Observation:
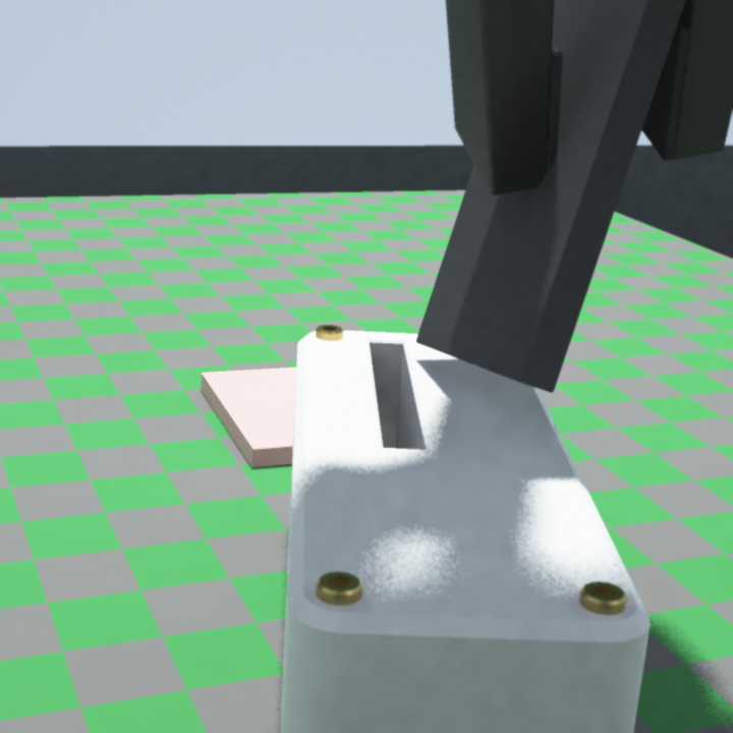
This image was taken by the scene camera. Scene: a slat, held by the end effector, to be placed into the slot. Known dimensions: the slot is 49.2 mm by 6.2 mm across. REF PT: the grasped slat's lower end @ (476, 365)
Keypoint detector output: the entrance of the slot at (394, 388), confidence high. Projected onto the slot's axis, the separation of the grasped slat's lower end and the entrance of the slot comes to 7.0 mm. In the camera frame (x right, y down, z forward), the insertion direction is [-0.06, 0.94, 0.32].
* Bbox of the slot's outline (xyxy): [369, 339, 427, 448]
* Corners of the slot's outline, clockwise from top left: (369, 339), (403, 341), (427, 448), (383, 447)
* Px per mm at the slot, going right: 6.3
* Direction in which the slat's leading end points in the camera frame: [-0.31, 0.95, 0.05]
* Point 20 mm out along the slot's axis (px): (403, 266)
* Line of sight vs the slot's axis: 70°
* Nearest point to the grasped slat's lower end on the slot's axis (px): (397, 346)
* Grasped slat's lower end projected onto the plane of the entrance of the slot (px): (472, 407)
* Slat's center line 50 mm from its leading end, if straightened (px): (508, 26)
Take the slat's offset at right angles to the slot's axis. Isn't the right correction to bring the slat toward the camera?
No
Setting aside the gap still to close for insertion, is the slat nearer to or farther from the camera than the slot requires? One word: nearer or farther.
nearer
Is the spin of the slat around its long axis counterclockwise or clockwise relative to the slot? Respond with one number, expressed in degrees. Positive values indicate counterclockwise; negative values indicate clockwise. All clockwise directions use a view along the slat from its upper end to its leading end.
+10
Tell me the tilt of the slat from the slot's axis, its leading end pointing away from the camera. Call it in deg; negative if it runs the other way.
-17
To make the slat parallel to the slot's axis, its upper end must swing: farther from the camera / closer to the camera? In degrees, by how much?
Closer, 17°
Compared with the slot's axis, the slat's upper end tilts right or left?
Right
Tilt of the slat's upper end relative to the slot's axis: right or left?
Right
